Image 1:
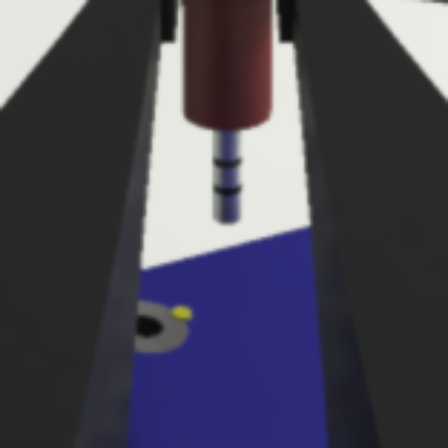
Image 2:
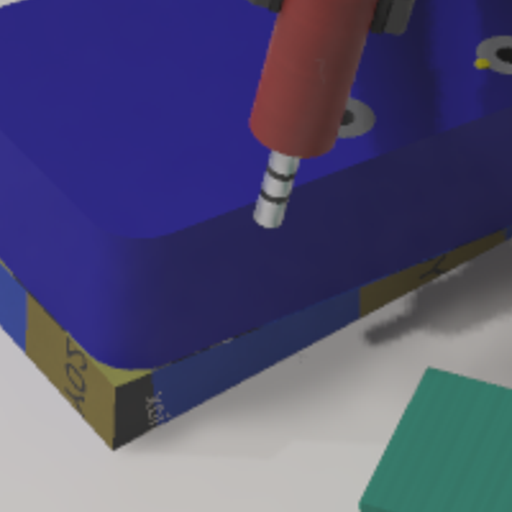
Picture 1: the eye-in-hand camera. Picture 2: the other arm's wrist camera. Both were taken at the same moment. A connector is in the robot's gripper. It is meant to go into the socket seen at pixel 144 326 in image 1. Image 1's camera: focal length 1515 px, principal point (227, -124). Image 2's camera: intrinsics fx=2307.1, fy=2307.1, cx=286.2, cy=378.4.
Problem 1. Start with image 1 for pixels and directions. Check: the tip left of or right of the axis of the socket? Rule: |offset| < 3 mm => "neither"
Right

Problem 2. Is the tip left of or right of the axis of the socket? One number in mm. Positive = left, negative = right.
-7

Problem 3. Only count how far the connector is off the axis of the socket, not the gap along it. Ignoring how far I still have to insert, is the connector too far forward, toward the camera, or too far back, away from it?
It's too far back.

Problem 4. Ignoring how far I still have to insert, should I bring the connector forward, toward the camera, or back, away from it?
I should bring it forward.

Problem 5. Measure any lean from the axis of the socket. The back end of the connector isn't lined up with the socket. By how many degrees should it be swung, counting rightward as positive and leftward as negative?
+8°

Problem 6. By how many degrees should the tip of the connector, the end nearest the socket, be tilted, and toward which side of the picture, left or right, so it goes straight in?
8° to the left
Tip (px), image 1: (227, 221)
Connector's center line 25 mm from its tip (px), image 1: (227, 22)
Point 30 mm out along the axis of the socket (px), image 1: (184, 60)
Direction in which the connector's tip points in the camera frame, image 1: [0.00, 0.96, 0.28]
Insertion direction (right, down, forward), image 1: [-0.15, 0.95, 0.28]
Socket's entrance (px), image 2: (339, 116)
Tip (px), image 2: (266, 221)
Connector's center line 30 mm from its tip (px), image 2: (324, 18)
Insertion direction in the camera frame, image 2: [-0.08, 0.74, 0.67]
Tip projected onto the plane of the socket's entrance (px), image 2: (266, 223)
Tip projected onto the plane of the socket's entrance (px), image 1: (227, 223)

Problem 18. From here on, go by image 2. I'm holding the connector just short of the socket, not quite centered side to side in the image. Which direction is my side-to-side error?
Leftward.
